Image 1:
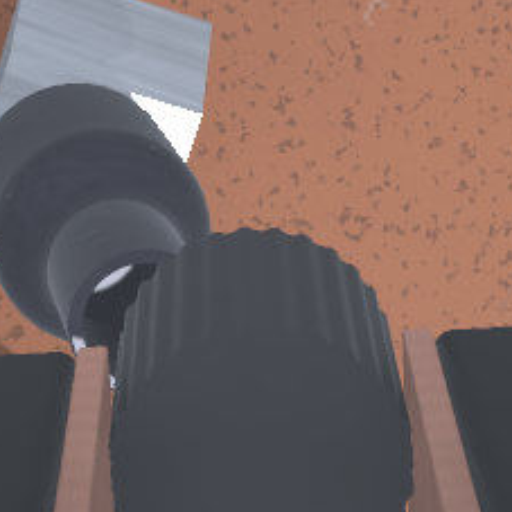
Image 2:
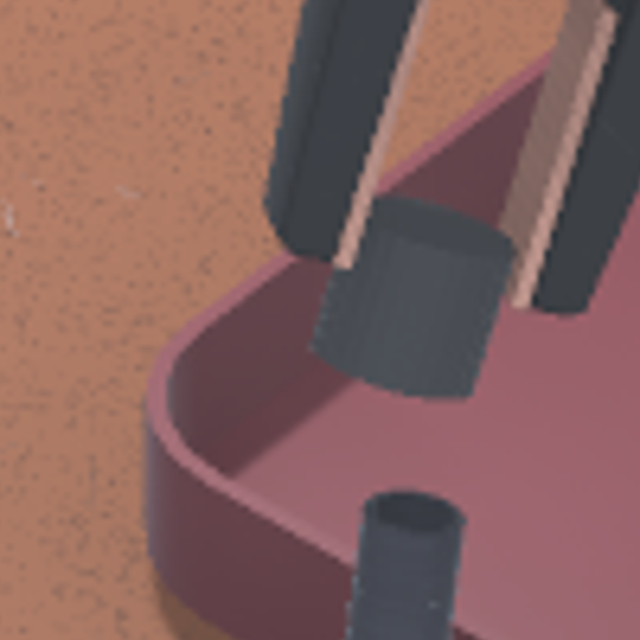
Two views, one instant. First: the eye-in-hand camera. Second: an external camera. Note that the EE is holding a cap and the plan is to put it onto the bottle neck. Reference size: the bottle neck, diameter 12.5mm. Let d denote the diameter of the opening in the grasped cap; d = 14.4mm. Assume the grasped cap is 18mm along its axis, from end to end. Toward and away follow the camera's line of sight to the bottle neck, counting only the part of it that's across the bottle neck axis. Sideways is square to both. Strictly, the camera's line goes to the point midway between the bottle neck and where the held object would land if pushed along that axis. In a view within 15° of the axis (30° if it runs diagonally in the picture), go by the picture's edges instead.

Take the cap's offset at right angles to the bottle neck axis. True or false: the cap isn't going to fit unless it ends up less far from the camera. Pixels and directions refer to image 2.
False

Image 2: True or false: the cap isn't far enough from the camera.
True

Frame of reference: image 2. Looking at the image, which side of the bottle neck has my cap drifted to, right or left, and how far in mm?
Left, 4.7 mm

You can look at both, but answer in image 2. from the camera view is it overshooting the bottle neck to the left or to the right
to the left

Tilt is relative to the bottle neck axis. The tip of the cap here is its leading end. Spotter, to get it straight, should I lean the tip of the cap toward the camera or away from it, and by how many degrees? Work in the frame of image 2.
Away from the camera, 7°

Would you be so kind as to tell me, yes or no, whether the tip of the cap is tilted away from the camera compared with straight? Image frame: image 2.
No

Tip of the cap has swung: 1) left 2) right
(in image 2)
1

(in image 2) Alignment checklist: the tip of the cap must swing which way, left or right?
right

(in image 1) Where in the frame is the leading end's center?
[255, 355]

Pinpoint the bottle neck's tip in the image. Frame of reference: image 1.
[143, 323]

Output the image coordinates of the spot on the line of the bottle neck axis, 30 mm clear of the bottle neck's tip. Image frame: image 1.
[207, 456]

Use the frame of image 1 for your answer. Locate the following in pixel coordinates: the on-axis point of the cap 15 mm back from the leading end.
[260, 449]

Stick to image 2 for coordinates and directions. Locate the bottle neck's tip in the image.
[414, 511]

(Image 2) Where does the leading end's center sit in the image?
[392, 367]

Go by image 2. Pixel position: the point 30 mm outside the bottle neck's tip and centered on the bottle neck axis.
[444, 281]

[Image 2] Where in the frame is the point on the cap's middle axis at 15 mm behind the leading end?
[428, 248]

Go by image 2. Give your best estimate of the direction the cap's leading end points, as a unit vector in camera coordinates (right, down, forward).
[-0.26, 0.93, 0.25]

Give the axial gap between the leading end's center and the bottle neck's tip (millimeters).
20.1 mm

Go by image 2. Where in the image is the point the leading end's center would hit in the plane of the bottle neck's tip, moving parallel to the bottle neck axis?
[372, 521]

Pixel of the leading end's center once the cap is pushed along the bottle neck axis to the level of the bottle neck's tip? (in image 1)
[206, 278]

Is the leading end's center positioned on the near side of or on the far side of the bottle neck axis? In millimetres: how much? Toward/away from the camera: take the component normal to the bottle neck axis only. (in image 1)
Near side, 0.7 mm
